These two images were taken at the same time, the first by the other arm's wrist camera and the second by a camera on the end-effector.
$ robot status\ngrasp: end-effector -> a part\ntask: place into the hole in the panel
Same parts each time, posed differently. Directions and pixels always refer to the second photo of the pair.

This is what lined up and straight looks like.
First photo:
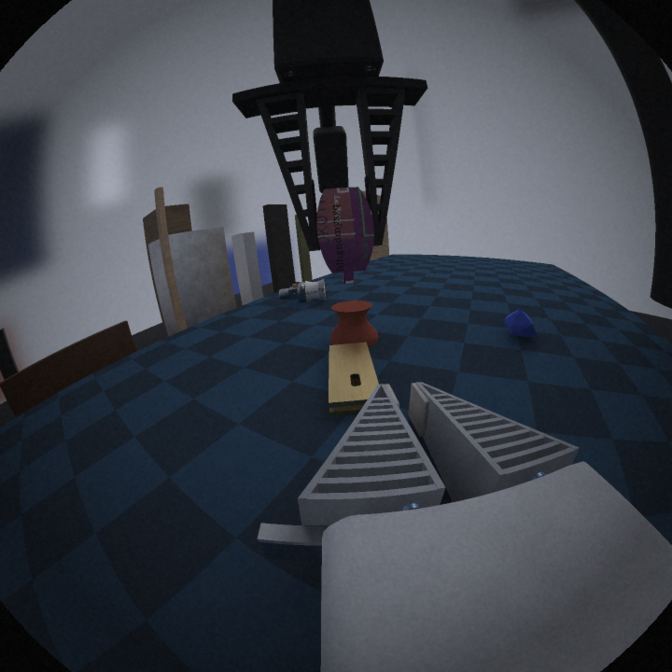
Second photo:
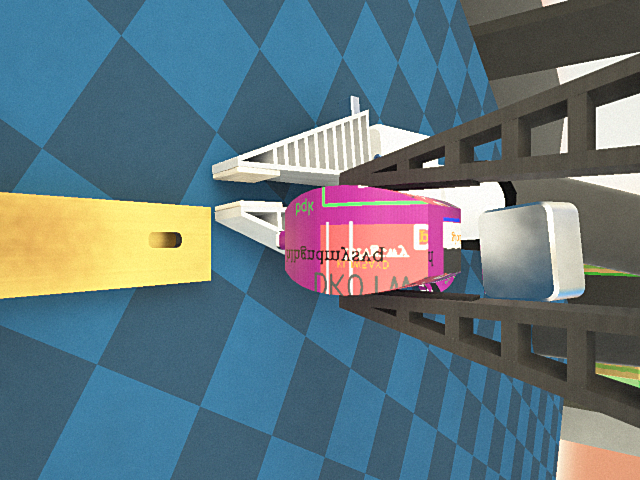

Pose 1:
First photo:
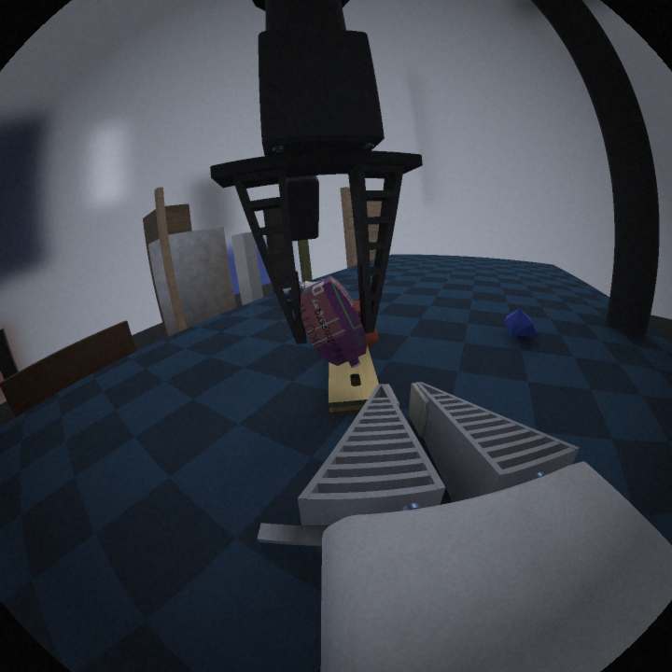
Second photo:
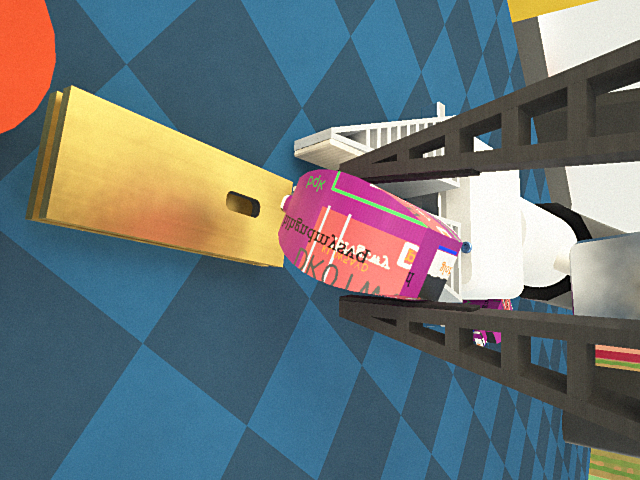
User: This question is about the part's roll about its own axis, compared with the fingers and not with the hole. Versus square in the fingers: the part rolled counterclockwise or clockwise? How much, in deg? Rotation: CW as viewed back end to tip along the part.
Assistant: Clockwise, 11°

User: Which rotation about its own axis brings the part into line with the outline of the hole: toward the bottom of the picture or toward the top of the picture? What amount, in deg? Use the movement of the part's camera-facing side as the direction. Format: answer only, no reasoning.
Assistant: Up, 1°

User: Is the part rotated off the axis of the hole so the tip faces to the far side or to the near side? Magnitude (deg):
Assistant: Far side, 7°

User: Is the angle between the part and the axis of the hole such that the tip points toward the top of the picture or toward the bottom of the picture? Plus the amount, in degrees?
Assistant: Up, 19°

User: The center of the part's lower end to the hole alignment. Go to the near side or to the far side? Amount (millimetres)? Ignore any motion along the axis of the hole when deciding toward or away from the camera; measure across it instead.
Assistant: Near side, 5.7 mm
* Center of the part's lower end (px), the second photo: [297, 206]
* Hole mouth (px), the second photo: [243, 204]
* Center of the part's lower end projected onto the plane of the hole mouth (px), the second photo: [258, 208]
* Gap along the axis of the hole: 14.8 mm

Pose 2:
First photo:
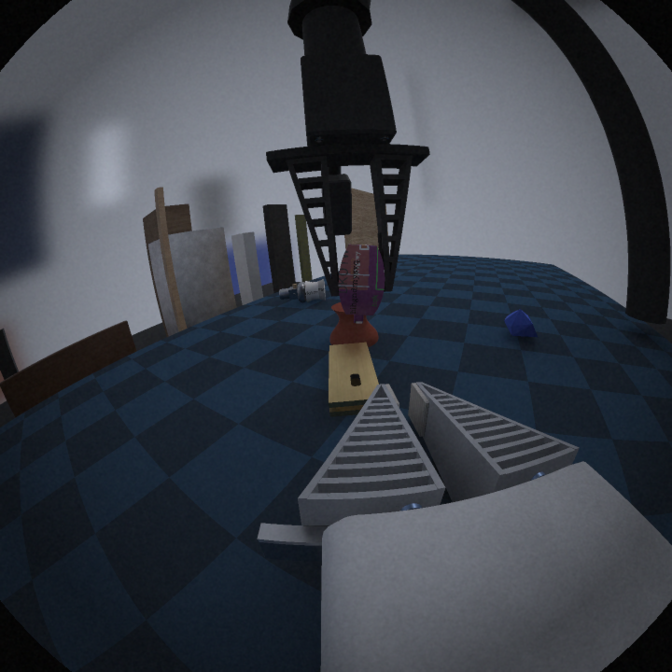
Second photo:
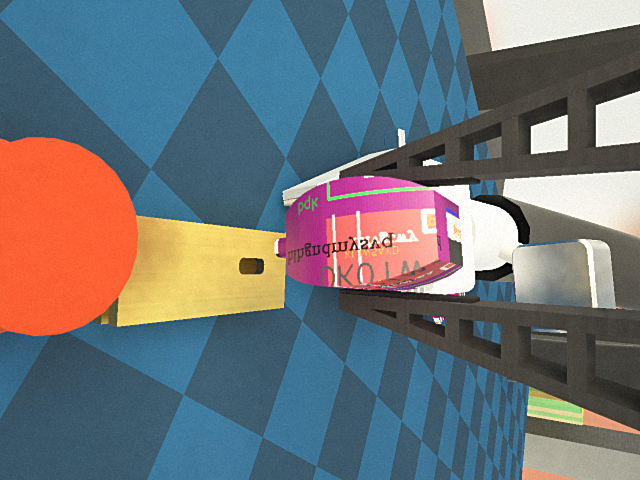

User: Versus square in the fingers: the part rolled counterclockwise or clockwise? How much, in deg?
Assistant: Clockwise, 7°

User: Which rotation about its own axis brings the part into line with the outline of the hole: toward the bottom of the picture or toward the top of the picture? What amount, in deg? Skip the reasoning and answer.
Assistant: Down, 4°

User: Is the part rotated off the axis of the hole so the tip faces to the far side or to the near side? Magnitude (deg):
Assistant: Far side, 1°

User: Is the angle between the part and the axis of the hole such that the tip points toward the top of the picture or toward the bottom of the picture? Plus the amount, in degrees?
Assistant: Down, 7°

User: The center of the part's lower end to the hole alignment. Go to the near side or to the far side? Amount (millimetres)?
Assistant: Far side, 20.4 mm
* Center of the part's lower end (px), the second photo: [288, 250]
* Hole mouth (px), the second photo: [252, 266]
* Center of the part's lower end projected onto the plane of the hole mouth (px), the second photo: [210, 248]
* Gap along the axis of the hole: 28.3 mm

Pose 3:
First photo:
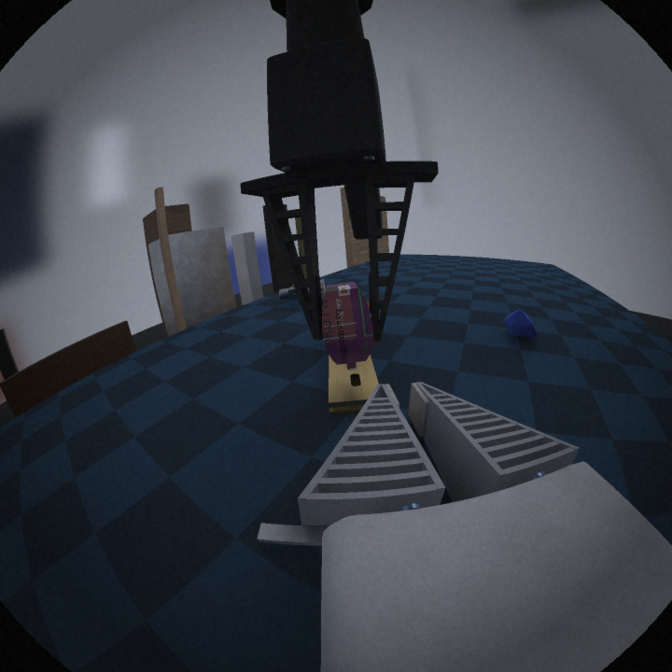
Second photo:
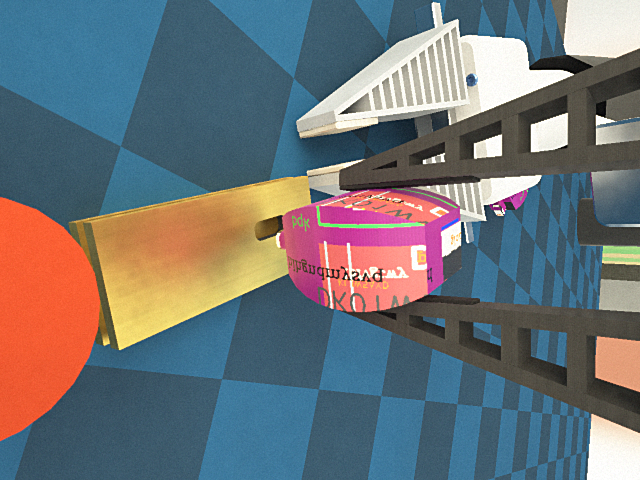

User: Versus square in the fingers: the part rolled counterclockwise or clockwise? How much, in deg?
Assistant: Counterclockwise, 15°

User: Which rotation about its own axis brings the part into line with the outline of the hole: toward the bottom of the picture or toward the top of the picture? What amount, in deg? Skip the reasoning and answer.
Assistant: Up, 1°

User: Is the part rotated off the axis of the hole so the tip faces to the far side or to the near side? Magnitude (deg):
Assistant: Far side, 1°

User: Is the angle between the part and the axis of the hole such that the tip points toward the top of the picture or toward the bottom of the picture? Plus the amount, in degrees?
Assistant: Up, 3°

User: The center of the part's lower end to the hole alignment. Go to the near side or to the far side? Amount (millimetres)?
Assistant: Far side, 1.4 mm
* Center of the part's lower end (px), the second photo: [291, 235]
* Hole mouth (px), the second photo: [271, 227]
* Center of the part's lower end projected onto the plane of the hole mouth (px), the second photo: [267, 234]
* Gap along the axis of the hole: 8.8 mm

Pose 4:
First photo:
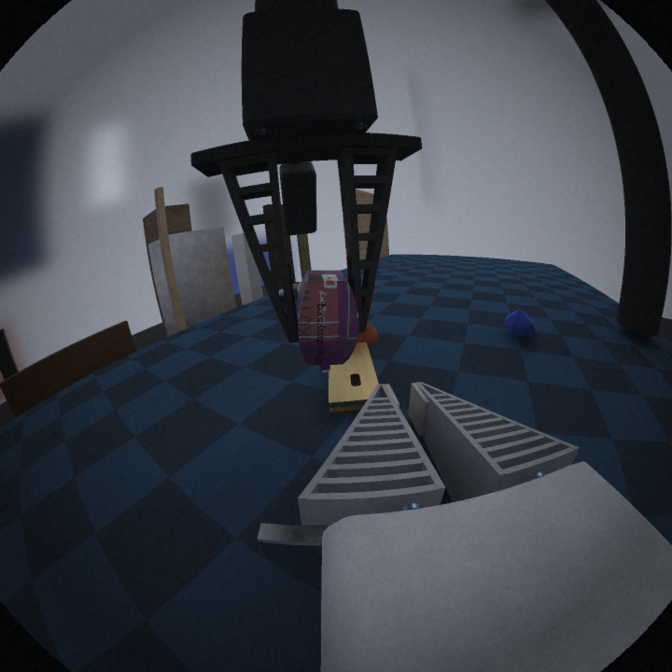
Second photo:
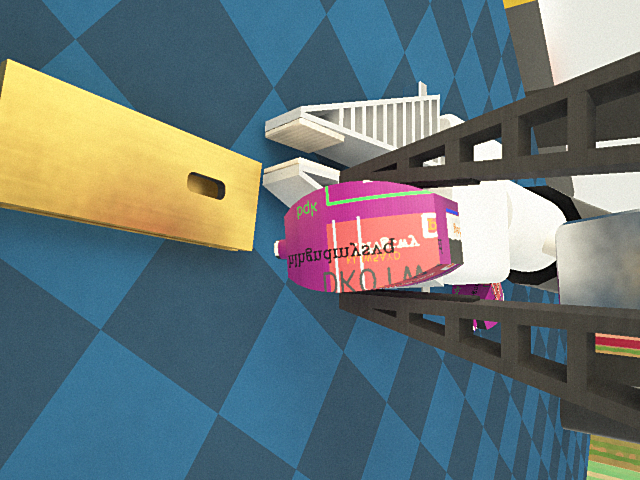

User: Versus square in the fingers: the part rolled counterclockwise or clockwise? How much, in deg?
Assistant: Clockwise, 2°

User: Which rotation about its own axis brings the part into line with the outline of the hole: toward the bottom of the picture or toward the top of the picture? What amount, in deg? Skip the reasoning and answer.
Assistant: Up, 7°

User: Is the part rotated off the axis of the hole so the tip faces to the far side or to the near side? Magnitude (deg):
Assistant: Near side, 6°

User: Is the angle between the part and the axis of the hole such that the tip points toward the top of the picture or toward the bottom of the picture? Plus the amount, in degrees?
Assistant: Down, 6°

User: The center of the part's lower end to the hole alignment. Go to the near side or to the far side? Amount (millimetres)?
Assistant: Near side, 11.0 mm
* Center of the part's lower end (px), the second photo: [288, 250]
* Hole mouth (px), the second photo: [207, 186]
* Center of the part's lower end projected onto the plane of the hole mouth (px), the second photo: [239, 249]
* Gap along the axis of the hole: 19.0 mm
